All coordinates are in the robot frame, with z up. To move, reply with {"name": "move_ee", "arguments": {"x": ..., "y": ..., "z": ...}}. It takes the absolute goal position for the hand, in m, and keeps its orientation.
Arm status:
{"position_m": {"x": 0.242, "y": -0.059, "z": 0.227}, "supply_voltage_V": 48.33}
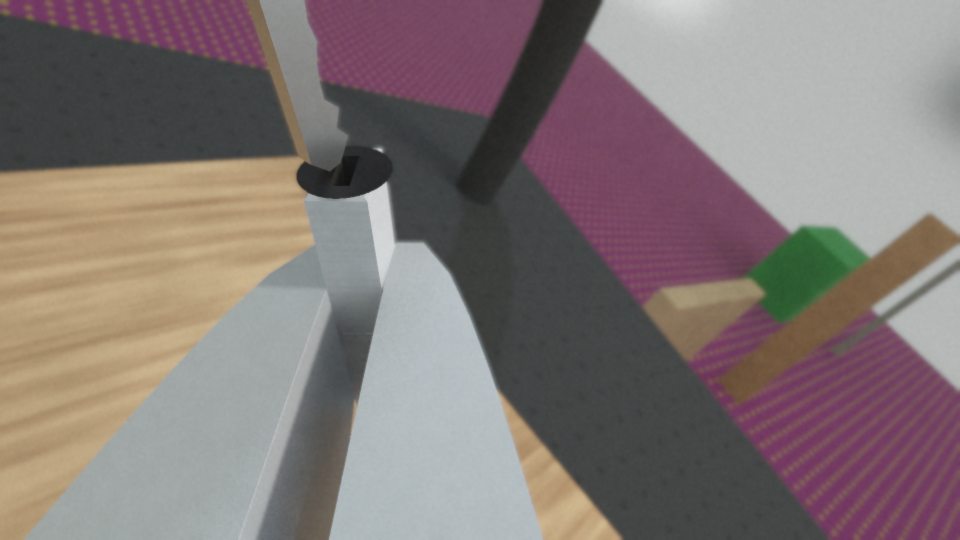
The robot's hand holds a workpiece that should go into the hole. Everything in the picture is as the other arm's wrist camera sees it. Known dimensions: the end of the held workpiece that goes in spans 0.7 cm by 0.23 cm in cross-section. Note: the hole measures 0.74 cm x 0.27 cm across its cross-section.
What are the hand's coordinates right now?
{"x": 0.242, "y": -0.059, "z": 0.227}
